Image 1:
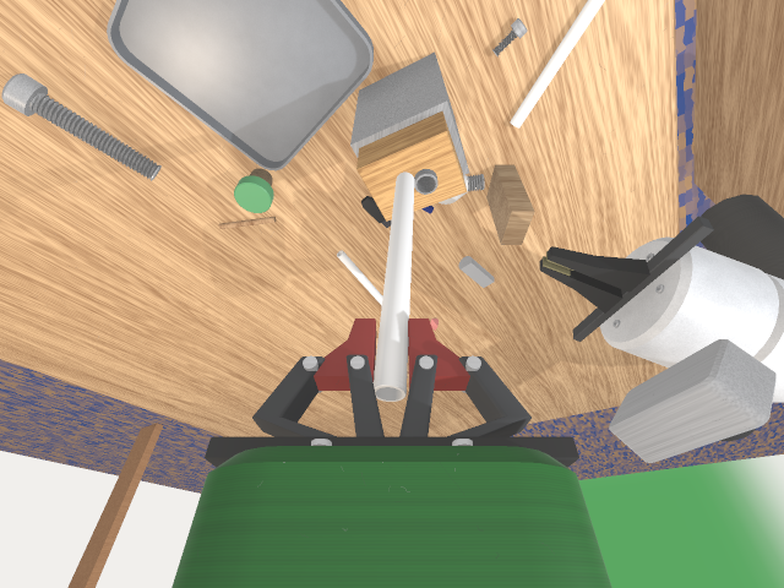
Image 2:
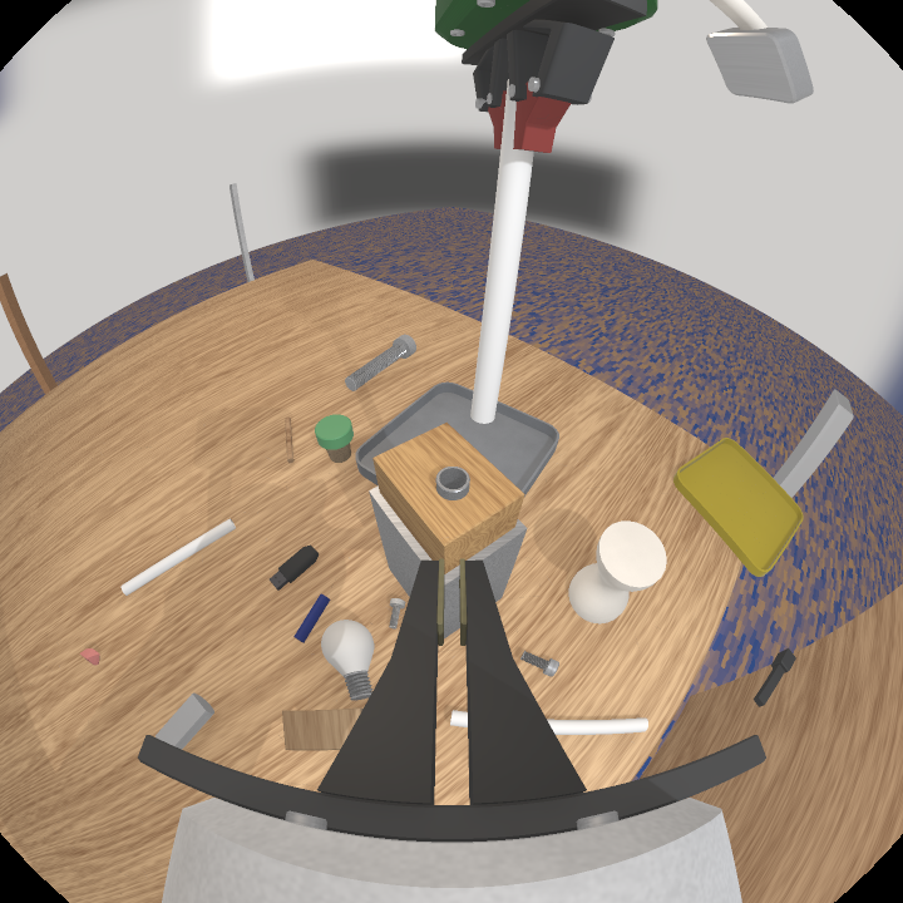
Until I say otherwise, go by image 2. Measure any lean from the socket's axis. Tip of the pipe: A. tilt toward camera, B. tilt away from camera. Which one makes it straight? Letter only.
B
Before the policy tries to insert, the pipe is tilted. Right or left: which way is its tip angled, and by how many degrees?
Left, 2 degrees
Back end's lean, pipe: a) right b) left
a
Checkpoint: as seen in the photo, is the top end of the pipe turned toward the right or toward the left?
right
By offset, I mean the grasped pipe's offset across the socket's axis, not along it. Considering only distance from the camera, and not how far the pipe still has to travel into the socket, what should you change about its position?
Move it closer to the camera
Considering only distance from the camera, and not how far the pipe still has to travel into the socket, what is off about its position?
It is too far from the camera
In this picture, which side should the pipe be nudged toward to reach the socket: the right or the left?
It should be nudged toward the left.
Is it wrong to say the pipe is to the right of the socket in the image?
No
